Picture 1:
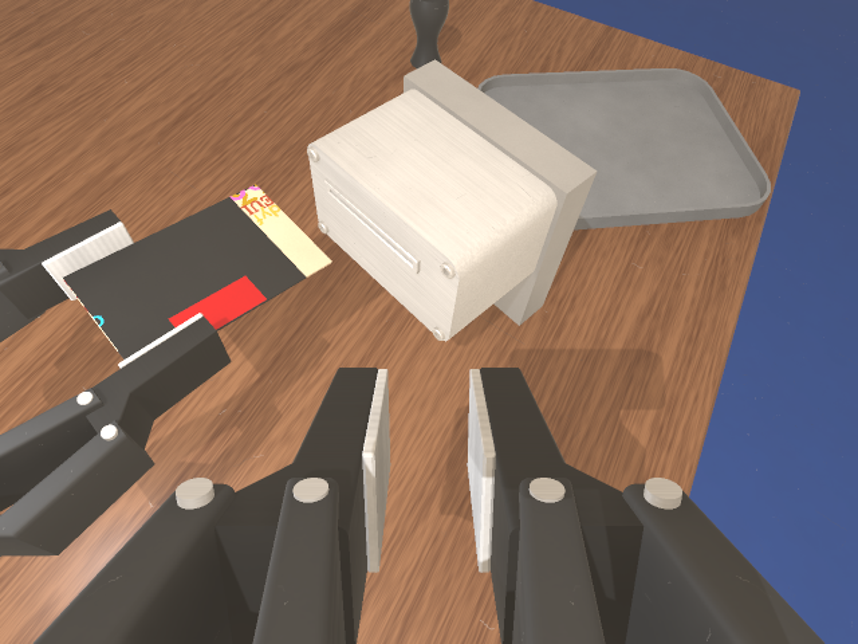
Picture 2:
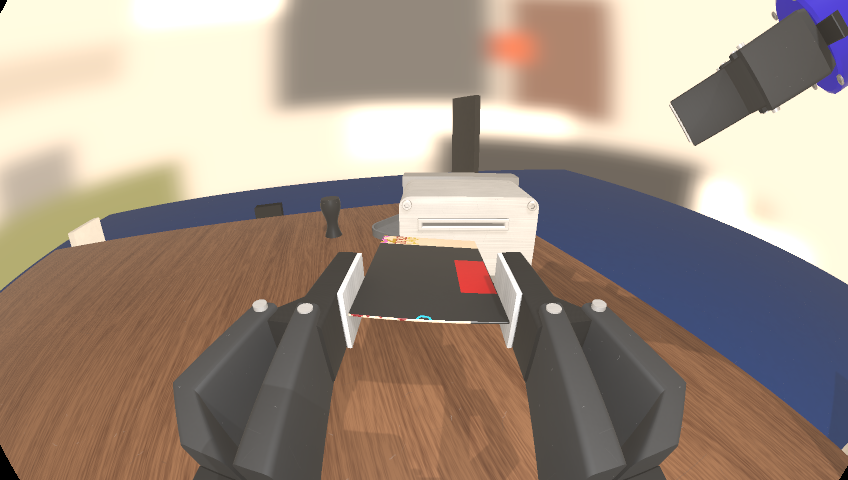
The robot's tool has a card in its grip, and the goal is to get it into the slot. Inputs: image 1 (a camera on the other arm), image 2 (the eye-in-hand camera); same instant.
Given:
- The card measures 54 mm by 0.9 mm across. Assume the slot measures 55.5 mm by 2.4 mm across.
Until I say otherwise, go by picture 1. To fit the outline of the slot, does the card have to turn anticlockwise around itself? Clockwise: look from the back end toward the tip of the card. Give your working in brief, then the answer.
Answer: Across its tip, its midline runs from (258, 186) to (330, 259)
Matched to the slot, that would run from (258, 189) to (330, 257)
So it's rolled about 4° clockwise
Final answer: Yes
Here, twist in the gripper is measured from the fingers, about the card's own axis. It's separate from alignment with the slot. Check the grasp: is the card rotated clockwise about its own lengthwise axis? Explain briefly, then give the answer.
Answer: Across its tip, its midline runs from (258, 186) to (330, 259)
Square in the fingers, that would run from (258, 189) to (330, 257)
So it's rolled about 4° clockwise
Final answer: Yes
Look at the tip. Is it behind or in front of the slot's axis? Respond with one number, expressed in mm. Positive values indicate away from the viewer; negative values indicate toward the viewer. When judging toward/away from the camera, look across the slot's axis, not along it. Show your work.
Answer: Picture 1: tip at (293, 222), slot at (368, 226)
Picture 2: tip at (429, 238), slot at (464, 225)
Let g be the gap along the axis, d the offset away from picture 1's camera, and s the offset downward in picture 1
s ≈ -18.2 mm
In picture 1 it looks 26.5 mm out along the axis: 0.91 g + 0.41 d + 0.02 s = 26.5
In picture 2 it looks -22.0 mm across the axis (right is positive): -0.83 d + 0.56 s = -22.0
Solving: g = 23.1 mm, d = 14.2 mm
Final answer: +14.2
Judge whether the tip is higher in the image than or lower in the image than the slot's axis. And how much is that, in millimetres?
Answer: 18.2 mm higher
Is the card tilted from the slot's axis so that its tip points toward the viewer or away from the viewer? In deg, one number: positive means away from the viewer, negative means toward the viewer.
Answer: +3
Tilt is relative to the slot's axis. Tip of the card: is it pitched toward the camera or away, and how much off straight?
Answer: Away, 3°
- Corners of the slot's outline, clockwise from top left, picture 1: (328, 188), (411, 262), (411, 266), (328, 192)
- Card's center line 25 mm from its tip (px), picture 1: (243, 248)
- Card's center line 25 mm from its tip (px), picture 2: (429, 254)
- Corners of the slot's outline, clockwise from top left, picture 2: (422, 223), (504, 223), (504, 226), (422, 226)
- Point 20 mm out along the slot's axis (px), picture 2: (467, 236)
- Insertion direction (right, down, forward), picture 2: [0.00, -0.35, 0.94]
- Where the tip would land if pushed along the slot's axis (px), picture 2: (429, 225)
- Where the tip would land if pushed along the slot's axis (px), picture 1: (334, 197)
